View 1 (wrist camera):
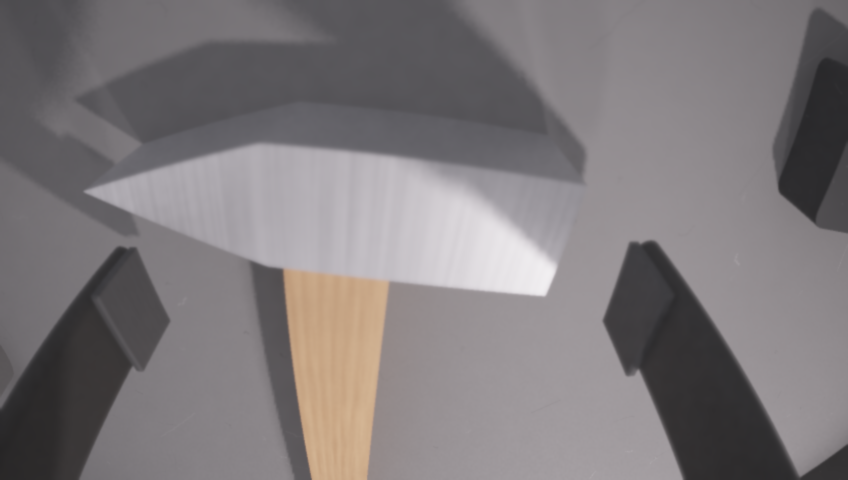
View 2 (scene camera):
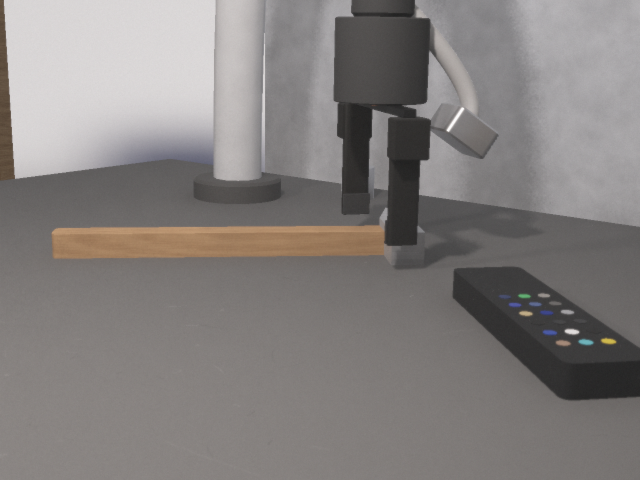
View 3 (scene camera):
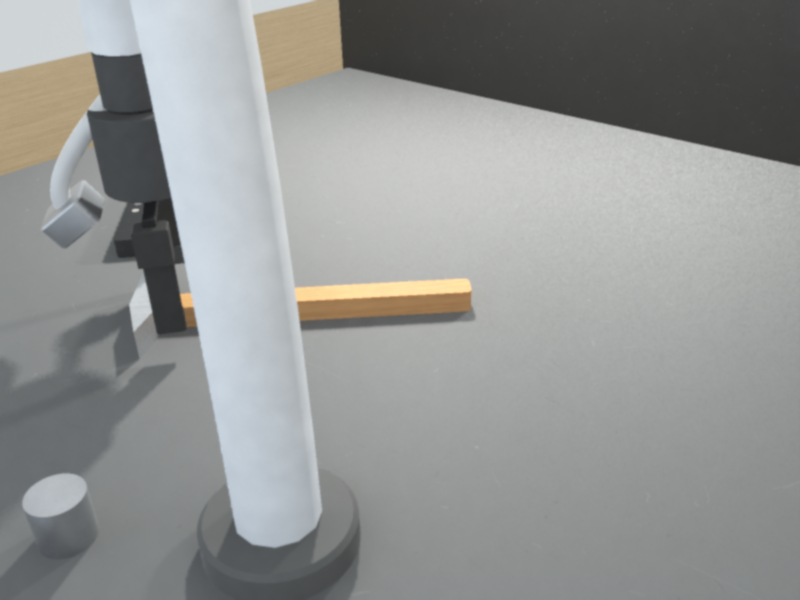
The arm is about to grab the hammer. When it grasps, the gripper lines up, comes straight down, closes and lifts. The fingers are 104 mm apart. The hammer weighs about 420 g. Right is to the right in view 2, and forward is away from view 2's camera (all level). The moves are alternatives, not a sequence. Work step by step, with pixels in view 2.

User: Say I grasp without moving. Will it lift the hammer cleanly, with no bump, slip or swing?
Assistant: Open fingertips: (356, 214) and (399, 242)
Their height above the table: 21 mm
Way in: clear.
The fingers overlap it by 4 mm from their tips.
They meet a corner or a slope.
That's too steep for friction to hold.
Answer: No

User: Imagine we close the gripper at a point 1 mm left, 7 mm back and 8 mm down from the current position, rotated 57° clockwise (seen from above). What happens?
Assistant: Open fingertips: (329, 251) and (415, 230)
Their height above the table: 13 mm
Way in: clear.
The fingers overlap it by 12 mm from their tips.
Width at the pads: 51 mm
Once gripped, the pads press on it about 30° from head-on.
Weight: about 420 g
Center of mass: (372, 237), 16 mm horizontally from the middle of where it's gripped
The pads can hold that.
Answer: It's held firmly, and lifts cleanly.

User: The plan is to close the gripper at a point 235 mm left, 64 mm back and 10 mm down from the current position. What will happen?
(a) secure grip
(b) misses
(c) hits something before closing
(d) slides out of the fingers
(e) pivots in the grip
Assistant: Open fingertips: (48, 239) and (42, 275)
Their height above the table: 11 mm
Way in: a finger hits the hammer at (54, 229).
Answer: c
